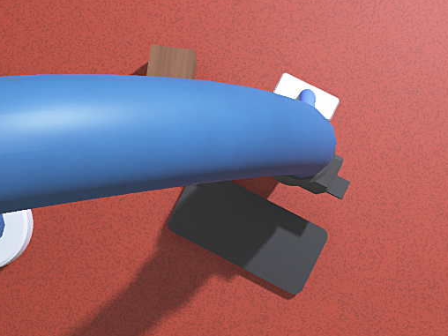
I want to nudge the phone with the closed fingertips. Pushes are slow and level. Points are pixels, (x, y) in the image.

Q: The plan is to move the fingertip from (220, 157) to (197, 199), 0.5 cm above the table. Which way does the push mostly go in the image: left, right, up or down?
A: down

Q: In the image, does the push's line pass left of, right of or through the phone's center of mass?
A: Left of it

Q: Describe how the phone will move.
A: It slides, and turns counterclockwise by about 20° (seen from above).
